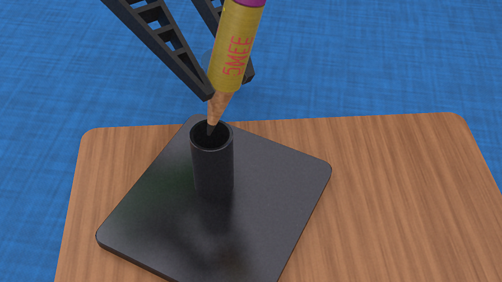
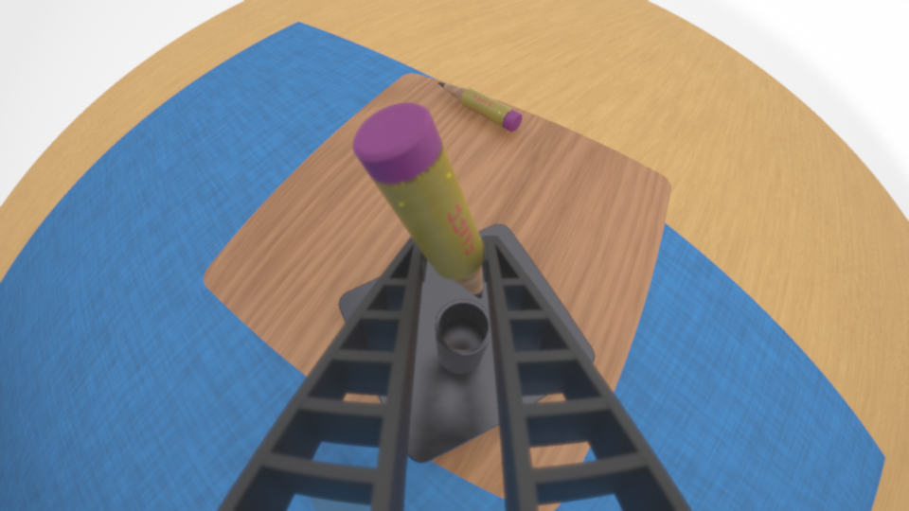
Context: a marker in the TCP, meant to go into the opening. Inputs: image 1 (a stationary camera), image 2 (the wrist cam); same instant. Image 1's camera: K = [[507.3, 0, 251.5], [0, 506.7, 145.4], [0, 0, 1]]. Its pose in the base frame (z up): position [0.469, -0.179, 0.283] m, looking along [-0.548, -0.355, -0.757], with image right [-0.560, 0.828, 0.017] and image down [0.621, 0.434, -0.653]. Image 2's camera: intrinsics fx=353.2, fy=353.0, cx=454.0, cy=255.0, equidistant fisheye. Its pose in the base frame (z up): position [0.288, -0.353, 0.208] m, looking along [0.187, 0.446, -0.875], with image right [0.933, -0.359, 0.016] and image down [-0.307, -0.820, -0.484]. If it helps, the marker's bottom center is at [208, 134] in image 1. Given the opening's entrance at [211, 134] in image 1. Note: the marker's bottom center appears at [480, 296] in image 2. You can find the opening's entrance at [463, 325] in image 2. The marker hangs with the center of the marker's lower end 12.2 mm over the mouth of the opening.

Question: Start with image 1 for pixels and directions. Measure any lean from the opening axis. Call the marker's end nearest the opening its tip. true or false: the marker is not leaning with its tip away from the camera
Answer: true
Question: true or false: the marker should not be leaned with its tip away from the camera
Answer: false
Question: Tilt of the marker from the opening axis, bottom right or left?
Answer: Left
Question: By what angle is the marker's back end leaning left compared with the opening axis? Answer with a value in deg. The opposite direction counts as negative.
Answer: -15
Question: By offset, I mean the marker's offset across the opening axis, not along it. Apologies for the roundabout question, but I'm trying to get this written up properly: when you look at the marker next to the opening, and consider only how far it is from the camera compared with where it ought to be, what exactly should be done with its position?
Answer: Move it farther from the camera
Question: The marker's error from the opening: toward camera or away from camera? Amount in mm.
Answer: Toward camera, 11.2 mm.
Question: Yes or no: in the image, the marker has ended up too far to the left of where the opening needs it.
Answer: Yes
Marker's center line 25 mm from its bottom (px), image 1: [218, 99]
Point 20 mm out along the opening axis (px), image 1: [209, 110]
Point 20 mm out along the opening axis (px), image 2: [465, 310]
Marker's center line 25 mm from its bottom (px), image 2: [466, 270]
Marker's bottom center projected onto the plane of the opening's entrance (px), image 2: [478, 306]
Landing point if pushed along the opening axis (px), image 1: [209, 148]
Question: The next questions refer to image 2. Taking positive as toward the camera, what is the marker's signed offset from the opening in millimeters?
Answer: -10.2 mm
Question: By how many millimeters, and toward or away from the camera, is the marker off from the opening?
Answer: 10.2 mm away from the camera.
